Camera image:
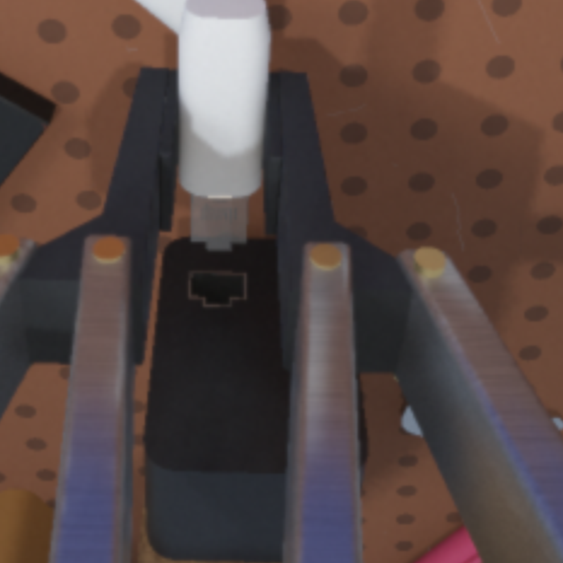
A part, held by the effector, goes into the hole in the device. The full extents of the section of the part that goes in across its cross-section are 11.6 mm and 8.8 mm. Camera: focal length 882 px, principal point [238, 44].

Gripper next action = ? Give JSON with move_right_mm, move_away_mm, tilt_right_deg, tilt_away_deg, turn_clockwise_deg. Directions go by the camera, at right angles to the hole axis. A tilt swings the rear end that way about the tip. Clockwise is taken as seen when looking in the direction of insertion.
{"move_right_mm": 0.1, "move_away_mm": 0.1, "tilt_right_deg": 0, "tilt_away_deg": 0, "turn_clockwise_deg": 0}
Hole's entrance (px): [217, 285]
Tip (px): [218, 232]
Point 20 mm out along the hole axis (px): [219, 219]
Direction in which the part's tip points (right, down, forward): [-0.03, 0.85, 0.53]
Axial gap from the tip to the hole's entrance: 1.64 cm
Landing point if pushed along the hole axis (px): [217, 285]
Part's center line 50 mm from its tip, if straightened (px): [225, 33]
